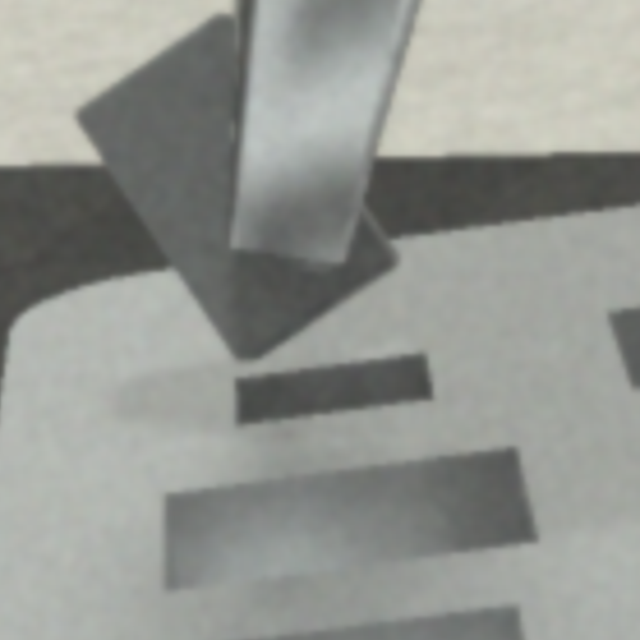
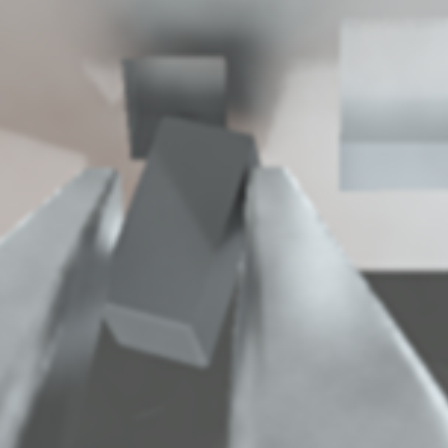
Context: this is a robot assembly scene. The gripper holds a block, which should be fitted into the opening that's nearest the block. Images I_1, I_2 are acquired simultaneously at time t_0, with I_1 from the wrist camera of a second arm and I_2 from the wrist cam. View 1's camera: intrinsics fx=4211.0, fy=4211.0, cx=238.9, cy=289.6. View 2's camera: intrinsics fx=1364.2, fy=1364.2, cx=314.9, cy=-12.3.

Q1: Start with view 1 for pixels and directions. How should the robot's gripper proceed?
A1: Swing the block's back end 26° right and 19° closer to the camera, pivoting on its tip. Shift the block 5.4 mm farther from the camera. Then slide it straight in.

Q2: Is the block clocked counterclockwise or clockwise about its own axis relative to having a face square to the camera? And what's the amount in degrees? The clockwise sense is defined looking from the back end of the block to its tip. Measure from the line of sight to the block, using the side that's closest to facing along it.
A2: 4° clockwise
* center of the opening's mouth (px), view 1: [332, 388]
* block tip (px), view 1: [323, 313]
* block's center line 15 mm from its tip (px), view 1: [213, 149]
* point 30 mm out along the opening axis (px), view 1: [280, 14]
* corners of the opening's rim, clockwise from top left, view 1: [234, 378], [426, 352], [434, 399], [235, 426]
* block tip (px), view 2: [218, 149]
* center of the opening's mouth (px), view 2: [176, 110]
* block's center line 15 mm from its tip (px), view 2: [175, 269]
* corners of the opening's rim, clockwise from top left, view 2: [120, 58], [224, 57], [229, 159], [130, 160]
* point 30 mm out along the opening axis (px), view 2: [155, 288]
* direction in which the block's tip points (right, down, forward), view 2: [0.28, -0.83, 0.49]
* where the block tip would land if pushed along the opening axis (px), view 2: [221, 108]
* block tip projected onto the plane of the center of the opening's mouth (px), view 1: [336, 409]
